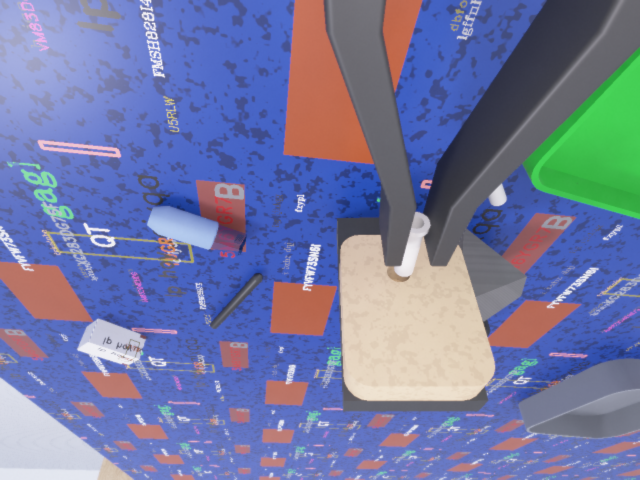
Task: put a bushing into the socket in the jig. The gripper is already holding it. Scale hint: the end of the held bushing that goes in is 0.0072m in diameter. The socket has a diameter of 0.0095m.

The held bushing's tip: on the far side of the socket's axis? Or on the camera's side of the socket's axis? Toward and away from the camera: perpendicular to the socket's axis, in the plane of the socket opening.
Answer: Camera's side
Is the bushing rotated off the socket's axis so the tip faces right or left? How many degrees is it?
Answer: 0°
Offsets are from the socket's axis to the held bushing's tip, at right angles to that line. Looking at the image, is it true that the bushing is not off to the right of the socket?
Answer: No
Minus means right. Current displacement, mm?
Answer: -1.5 mm
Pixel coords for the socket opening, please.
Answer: (398, 272)
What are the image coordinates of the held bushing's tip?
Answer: (403, 268)
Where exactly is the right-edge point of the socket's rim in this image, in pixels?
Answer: (410, 275)
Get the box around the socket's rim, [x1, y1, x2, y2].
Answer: [386, 263, 410, 282]
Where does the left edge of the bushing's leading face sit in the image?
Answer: (394, 266)
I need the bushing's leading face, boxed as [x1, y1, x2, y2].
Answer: [394, 261, 413, 276]
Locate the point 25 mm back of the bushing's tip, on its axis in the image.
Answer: (414, 225)
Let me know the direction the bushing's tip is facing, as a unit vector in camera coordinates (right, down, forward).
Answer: [0.02, 0.64, 0.77]
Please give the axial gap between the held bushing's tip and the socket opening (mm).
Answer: 6.0 mm
